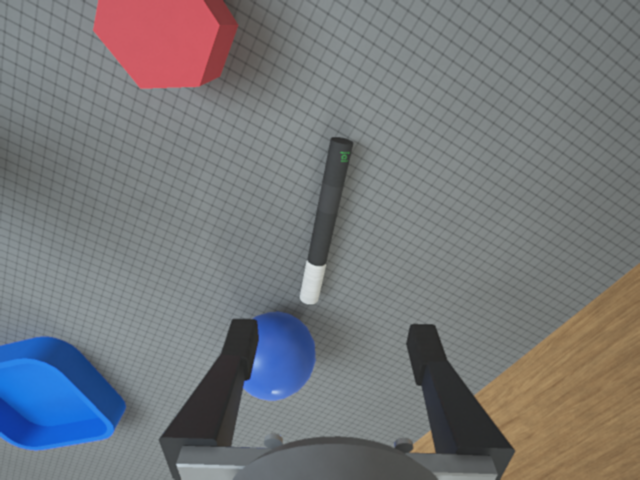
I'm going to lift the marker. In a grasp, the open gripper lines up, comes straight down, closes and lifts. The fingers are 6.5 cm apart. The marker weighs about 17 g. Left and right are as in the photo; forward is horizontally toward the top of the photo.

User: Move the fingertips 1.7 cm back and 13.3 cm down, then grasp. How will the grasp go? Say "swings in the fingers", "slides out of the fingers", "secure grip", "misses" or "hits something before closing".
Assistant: secure grip

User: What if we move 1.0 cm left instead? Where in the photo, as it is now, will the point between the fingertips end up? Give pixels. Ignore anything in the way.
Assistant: (309, 332)

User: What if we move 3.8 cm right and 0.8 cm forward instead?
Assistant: (423, 319)

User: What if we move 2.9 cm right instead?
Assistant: (399, 333)

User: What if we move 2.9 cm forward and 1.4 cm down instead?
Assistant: (333, 258)
